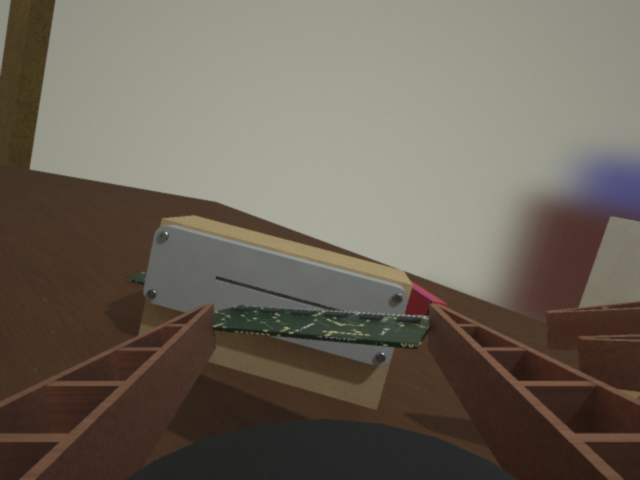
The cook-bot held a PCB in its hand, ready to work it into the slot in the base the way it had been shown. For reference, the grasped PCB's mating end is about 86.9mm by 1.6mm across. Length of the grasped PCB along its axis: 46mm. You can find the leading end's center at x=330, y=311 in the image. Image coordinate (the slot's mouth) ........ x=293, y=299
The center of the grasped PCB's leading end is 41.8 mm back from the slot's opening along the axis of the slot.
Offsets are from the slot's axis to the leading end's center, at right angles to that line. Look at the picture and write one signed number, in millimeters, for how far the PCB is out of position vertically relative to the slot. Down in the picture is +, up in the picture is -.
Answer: -5 mm

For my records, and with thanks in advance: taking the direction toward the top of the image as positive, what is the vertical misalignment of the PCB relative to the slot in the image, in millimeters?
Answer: +5 mm

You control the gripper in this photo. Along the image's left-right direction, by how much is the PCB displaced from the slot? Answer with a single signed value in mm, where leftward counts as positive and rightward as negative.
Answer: -23 mm

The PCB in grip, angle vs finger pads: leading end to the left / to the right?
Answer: Right

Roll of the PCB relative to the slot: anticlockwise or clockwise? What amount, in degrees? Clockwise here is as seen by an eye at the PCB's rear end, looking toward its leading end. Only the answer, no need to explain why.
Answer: 15.9° anticlockwise

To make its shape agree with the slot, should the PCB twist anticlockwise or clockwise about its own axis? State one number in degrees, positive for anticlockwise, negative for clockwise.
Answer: -15.9

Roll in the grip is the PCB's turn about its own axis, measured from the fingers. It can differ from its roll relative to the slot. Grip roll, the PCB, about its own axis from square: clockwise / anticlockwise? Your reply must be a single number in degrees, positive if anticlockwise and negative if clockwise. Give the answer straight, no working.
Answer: 0.2

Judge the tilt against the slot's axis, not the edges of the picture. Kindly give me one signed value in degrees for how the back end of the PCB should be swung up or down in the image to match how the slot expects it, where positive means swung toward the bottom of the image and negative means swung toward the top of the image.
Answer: +5.7°

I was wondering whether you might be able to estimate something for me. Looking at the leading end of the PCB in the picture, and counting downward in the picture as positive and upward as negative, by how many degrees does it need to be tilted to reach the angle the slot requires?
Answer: -5.7°
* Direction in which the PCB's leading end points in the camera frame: [0.37, 0.00, 0.93]
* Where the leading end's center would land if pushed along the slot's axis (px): x=335, y=290
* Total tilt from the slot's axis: 17.7°
